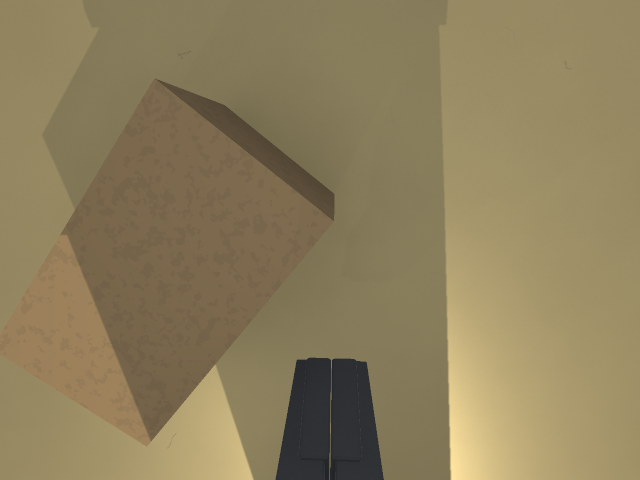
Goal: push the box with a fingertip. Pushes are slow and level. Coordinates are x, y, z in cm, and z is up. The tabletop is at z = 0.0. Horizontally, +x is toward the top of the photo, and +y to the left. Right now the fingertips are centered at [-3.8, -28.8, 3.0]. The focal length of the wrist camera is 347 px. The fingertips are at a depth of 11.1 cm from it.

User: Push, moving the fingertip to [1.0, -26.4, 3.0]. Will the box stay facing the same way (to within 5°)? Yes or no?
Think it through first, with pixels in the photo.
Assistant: The push goes from [331, 373] to [251, 226].
In the photo, it goes mostly up.
The center of mass is at [189, 259]. Projected to the push's height, it's at [181, 265].
The push's line passes right of the center of mass.
Pushing up, right of the center of mass, turns it counterclockwise.
Answer: No

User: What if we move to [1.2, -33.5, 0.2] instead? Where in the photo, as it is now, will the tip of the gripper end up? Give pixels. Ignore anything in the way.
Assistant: [465, 206]

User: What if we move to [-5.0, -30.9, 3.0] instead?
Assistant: [396, 408]
